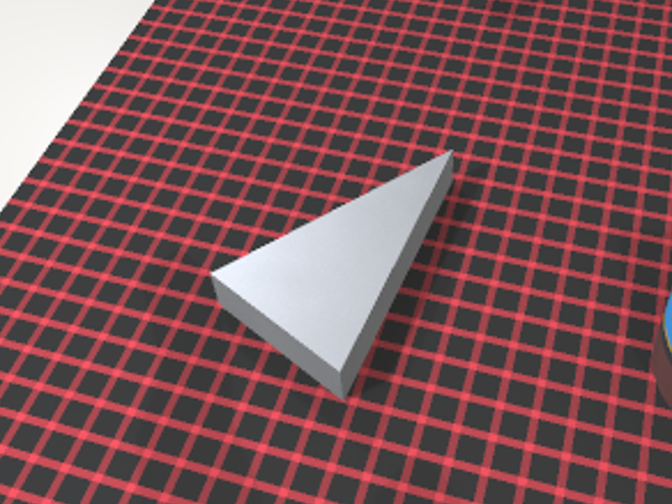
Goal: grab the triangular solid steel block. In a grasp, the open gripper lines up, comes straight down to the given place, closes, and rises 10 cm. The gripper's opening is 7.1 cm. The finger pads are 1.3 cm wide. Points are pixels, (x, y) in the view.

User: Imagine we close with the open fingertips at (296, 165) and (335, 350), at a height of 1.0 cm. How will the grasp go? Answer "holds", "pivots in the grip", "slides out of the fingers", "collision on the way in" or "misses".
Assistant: collision on the way in
